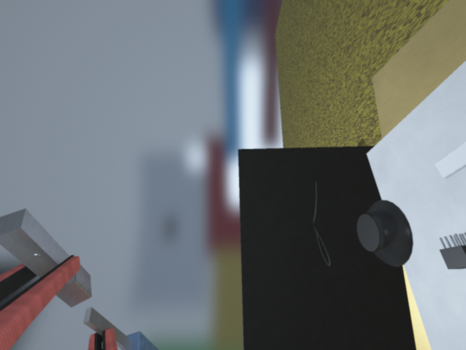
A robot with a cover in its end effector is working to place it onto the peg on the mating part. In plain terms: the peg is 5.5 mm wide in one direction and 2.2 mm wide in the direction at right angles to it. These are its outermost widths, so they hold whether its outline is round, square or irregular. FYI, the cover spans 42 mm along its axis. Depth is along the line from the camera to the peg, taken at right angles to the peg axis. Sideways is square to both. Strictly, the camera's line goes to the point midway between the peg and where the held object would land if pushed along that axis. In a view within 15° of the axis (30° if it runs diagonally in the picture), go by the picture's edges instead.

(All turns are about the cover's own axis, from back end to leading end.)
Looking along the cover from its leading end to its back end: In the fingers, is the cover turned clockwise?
Yes
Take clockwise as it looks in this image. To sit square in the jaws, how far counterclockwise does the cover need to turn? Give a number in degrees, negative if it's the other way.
-31
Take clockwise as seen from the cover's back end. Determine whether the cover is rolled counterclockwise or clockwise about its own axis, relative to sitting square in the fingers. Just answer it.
Counterclockwise
